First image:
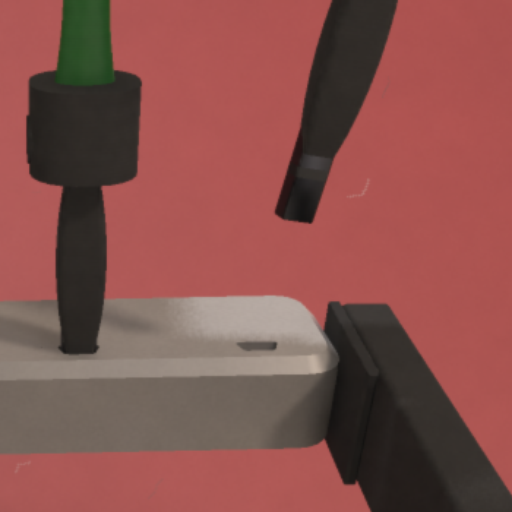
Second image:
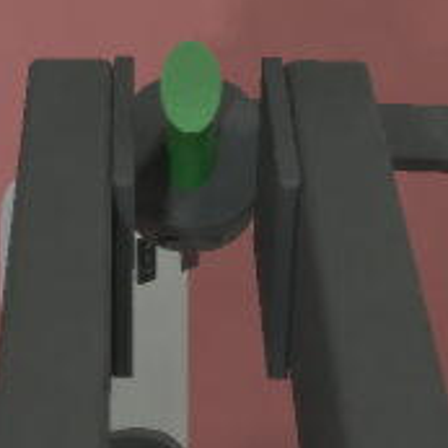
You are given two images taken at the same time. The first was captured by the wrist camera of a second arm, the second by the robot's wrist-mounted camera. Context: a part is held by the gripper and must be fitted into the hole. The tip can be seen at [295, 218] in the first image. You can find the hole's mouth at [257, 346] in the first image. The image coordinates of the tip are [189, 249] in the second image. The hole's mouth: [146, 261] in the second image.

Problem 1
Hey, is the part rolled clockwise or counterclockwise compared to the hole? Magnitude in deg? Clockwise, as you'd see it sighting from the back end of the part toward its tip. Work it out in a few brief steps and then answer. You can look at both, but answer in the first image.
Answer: Across its tip, its midline runs from [275, 216] to [314, 221]
Matched to the hole, that would run from [275, 216] to [314, 221]
So it's rolled about 0°
So: 0 degrees
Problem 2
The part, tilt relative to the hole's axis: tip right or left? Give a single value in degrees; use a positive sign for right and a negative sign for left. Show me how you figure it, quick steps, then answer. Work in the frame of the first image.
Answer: Tip at [295, 218]
20 mm back along its center line: [340, 77]
If it were straight, that would be at [314, 75]
The difference has a component of 26.2 px right
At about 7.87 px/mm, that's 26.2 / 7.87 = 3.3 mm
Its back end leans asin(3.3 / 20) = 9° that way, so its tip points left
So: -9
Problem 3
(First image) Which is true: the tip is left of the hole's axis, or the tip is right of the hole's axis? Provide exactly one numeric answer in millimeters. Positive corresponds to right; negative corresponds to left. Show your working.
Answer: Tip at [295, 218], hole at [257, 346]
Gap along the axis ≈ 23.7 mm
Pushed straight in, it lands at [275, 365]
Its miss has a component of 20.1 px right
Scale that way ≈ 6.57 px/mm
Offset = 20.1 / 6.57 = 3.1 mm
So: 3.1
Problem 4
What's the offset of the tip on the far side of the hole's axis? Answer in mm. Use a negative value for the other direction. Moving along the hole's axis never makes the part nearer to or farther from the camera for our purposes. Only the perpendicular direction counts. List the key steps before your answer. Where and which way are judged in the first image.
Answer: Tip at [295, 218], hole at [257, 346]
Gap along the axis ≈ 23.7 mm
Pushed straight in, it lands at [275, 365]
Its miss has a component of 17.0 px toward the camera
Scale that way ≈ 2.95 px/mm
Offset = 17.0 / 2.95 = 5.8 mm
So: -5.8
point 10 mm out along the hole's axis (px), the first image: [264, 288]
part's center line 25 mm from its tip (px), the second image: [190, 207]
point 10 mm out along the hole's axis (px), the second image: [143, 260]
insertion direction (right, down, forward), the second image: [0.07, 0.07, 1.00]
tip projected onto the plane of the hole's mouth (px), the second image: [191, 252]
